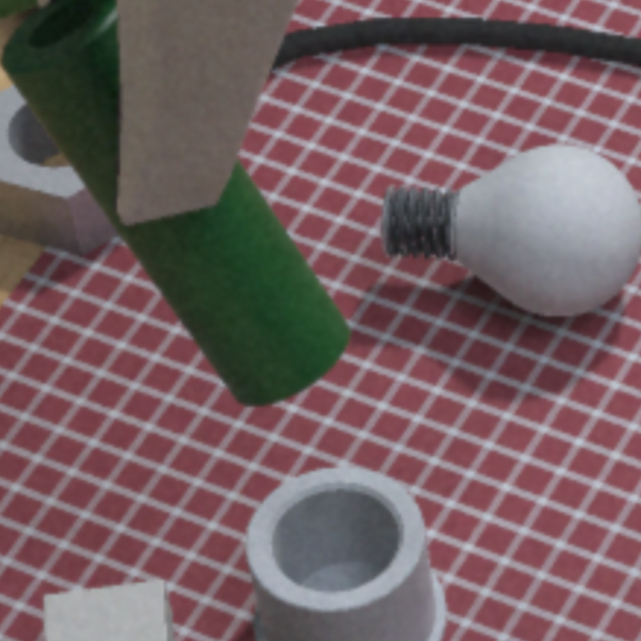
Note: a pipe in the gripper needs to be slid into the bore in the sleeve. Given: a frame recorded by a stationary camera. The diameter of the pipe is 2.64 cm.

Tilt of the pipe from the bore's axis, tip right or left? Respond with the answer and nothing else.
Right
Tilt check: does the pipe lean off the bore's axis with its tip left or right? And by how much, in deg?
21 degrees right
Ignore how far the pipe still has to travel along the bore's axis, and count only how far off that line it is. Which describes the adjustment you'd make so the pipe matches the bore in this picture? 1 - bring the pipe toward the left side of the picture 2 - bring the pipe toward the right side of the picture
2
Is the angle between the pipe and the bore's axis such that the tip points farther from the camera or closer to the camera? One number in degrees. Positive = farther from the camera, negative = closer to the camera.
-20
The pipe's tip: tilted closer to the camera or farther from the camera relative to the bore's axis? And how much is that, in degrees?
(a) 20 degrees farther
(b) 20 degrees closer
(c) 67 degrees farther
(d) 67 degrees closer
b
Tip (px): [291, 360]
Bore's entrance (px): [334, 537]
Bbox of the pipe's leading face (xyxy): [232, 314, 350, 407]
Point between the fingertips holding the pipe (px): [128, 122]
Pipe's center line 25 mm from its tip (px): [224, 263]
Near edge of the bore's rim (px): [344, 587]
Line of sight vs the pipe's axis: 62 degrees
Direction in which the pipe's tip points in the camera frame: [0.43, 0.69, 0.58]
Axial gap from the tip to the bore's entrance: 58.5 mm
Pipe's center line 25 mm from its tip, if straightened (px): [274, 275]
